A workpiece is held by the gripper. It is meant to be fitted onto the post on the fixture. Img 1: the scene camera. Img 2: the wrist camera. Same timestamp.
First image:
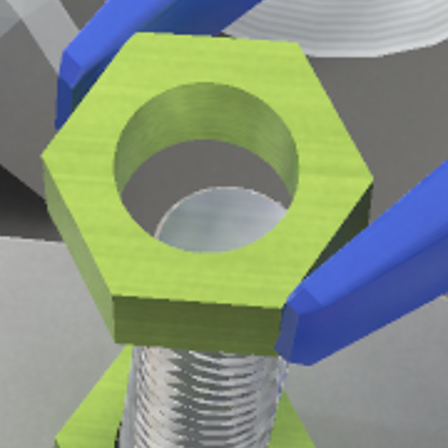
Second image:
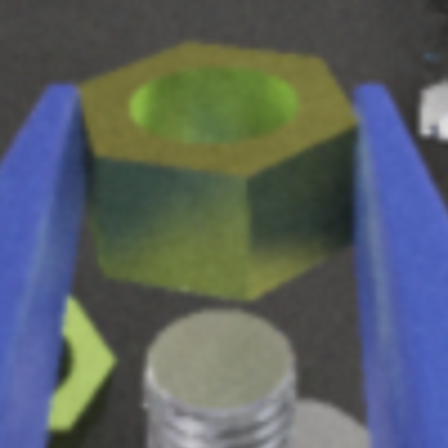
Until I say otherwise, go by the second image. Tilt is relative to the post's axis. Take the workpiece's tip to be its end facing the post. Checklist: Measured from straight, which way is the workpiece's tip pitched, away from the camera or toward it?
The tip is pitched 8° toward the camera.

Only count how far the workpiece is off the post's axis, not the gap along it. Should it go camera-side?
Yes.

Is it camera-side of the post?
No.
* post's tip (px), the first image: (231, 254)
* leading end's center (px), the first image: (205, 221)
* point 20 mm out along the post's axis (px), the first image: (251, 158)
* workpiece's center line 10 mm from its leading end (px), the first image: (206, 181)
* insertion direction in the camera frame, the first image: [0.05, 0.53, 0.85]
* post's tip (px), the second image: (220, 358)
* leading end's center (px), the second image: (218, 221)
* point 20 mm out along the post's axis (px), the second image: (217, 206)
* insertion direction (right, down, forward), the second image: [0.00, 0.86, 0.51]
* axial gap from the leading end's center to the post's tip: 13.9 mm
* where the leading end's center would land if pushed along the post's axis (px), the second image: (220, 323)
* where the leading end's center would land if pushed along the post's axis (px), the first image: (193, 286)
